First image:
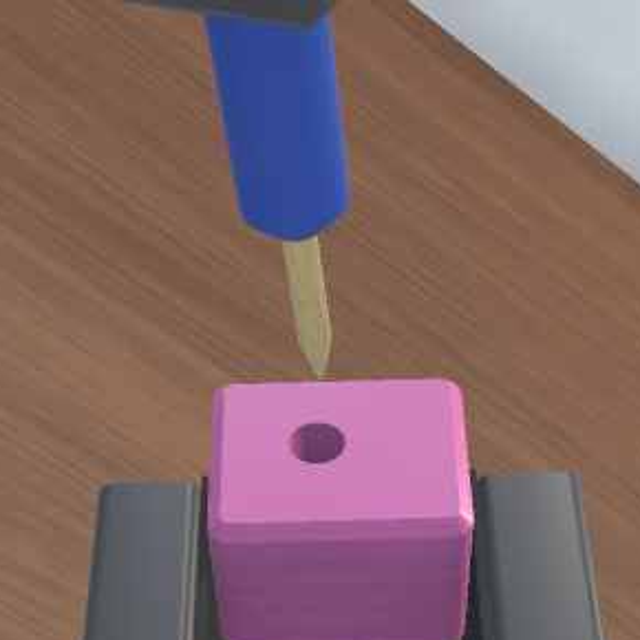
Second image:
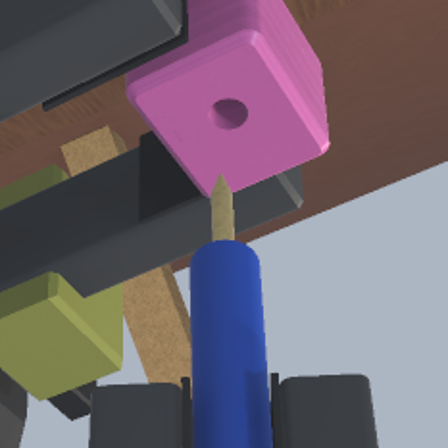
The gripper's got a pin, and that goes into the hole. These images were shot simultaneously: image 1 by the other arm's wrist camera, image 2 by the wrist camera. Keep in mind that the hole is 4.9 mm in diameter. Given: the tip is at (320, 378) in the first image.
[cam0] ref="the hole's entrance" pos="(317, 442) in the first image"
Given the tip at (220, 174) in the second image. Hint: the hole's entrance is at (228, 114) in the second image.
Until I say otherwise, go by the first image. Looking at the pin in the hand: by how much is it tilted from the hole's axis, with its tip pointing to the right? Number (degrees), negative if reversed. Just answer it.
+5
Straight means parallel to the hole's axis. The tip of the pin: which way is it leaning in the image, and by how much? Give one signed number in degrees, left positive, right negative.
-5°
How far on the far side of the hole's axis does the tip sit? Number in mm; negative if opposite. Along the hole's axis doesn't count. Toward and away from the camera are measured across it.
-1.8
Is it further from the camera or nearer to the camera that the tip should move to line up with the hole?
Further
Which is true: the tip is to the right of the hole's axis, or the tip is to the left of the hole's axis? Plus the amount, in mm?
0.5 mm right
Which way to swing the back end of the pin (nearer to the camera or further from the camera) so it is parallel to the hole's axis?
Nearer
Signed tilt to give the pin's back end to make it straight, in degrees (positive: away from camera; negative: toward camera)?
-3°
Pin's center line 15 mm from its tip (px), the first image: (297, 219)
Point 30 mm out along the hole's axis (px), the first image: (304, 140)
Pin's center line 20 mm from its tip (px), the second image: (225, 288)
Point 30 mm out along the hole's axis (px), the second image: (237, 298)
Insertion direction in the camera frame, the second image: [-0.04, -0.85, 0.53]
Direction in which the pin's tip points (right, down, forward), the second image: [-0.04, -0.79, 0.61]
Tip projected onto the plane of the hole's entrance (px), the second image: (218, 122)
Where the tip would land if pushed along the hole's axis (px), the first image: (323, 457)
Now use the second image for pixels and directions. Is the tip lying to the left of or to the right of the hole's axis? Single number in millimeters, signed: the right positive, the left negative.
-1.3
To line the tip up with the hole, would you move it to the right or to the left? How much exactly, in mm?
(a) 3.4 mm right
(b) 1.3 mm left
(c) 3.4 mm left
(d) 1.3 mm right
d
